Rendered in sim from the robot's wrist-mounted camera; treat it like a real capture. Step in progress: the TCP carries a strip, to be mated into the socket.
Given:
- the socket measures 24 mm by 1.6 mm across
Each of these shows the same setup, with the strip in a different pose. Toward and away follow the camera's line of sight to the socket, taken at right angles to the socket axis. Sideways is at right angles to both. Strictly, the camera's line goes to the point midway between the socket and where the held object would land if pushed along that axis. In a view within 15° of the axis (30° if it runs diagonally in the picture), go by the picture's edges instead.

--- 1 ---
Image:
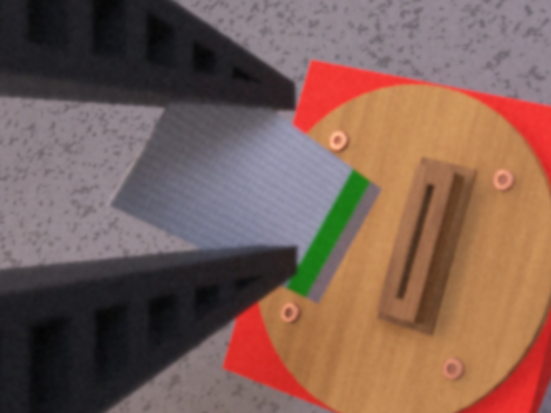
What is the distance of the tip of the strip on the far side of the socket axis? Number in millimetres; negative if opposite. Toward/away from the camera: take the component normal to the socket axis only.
-3
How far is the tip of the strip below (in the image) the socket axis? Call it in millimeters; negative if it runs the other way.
3
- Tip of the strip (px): [349, 245]
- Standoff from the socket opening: 29 mm

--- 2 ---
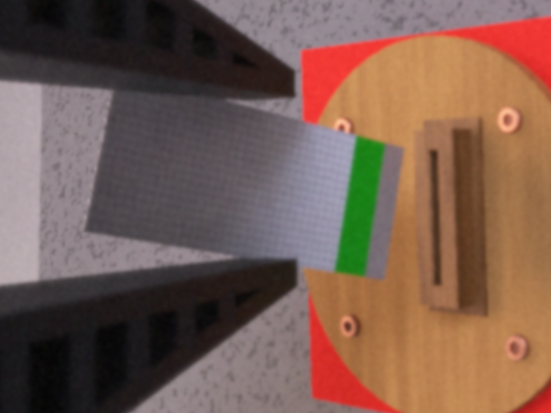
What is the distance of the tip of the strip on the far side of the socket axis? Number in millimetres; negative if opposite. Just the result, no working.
1
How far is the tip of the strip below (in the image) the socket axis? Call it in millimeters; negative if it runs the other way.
-2
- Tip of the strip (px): [393, 213]
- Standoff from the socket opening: 10 mm

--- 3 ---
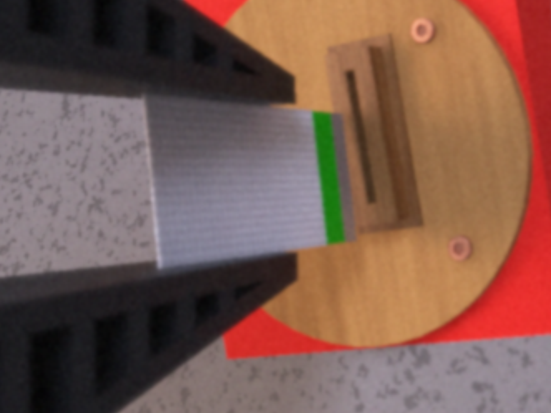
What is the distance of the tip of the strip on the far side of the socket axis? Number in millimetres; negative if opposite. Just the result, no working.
3
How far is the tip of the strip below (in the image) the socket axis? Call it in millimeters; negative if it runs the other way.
7
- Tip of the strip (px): [348, 177]
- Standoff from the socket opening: 2 mm

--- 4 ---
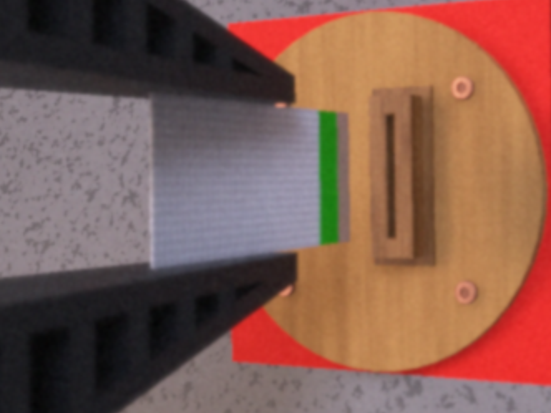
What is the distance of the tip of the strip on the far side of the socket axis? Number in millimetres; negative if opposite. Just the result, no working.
0
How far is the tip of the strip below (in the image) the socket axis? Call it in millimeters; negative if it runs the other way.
0
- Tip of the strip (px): [348, 177]
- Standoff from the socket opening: 16 mm

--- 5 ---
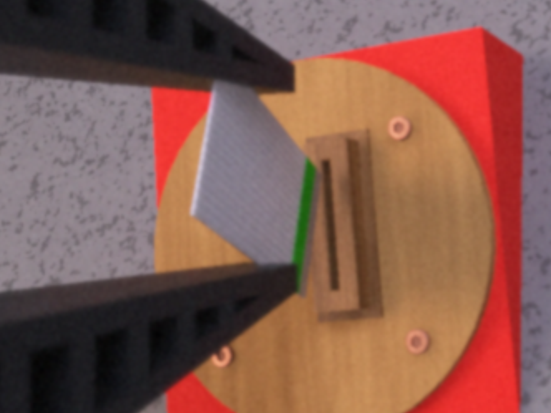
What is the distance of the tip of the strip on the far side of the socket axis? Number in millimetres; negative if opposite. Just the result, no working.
0
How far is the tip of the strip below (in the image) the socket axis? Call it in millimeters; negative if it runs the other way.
2
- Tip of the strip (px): [312, 235]
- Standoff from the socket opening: 6 mm

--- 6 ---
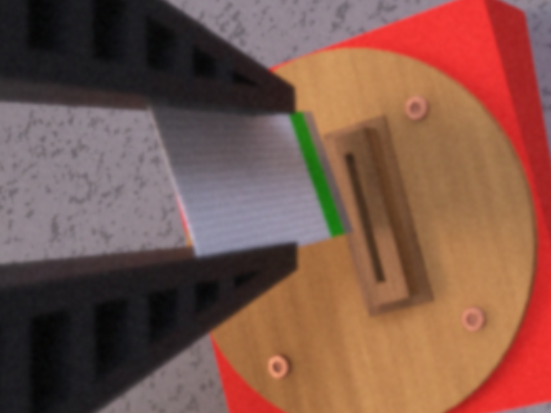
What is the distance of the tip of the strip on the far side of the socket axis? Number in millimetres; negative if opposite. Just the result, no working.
4
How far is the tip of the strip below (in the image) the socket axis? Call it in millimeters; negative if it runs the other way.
-9
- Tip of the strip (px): [331, 171]
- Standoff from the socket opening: 3 mm

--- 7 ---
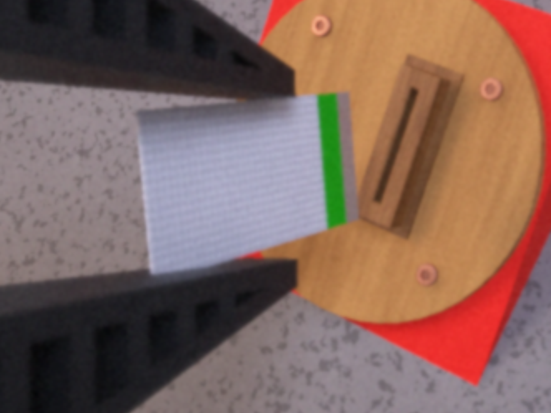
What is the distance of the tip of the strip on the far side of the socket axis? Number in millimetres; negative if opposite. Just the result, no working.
-2
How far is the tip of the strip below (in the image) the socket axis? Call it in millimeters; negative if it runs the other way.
2
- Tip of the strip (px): [352, 155]
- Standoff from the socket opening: 21 mm

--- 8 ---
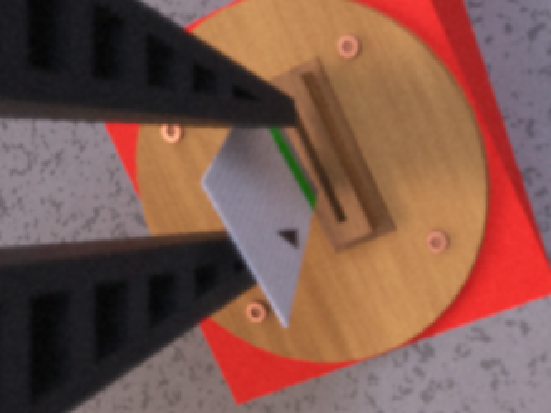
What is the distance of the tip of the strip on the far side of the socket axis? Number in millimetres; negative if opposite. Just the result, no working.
1
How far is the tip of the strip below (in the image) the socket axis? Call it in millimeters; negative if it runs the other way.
-6
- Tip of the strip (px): [287, 137]
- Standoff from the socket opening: 4 mm
